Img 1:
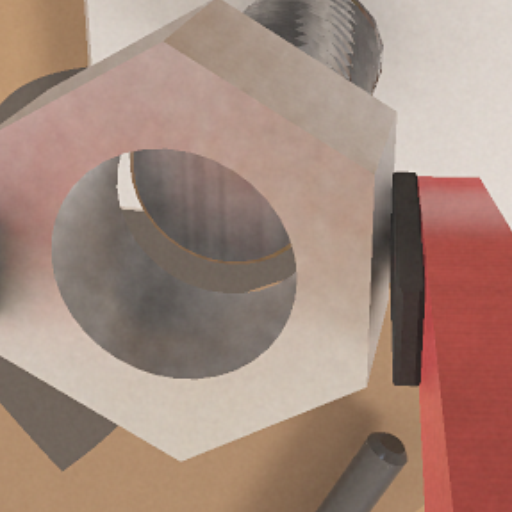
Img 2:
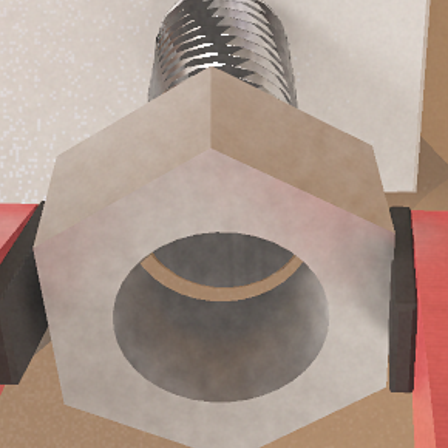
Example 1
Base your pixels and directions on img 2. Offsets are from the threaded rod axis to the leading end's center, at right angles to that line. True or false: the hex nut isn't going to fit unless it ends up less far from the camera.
False

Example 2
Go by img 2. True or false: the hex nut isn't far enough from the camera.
True
